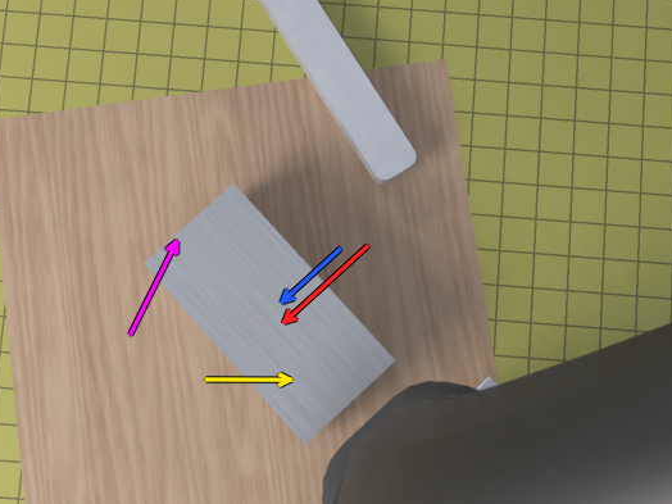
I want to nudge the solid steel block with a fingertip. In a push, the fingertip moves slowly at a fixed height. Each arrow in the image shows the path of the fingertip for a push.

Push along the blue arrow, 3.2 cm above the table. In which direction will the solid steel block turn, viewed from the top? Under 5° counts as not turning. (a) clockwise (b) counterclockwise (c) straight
c
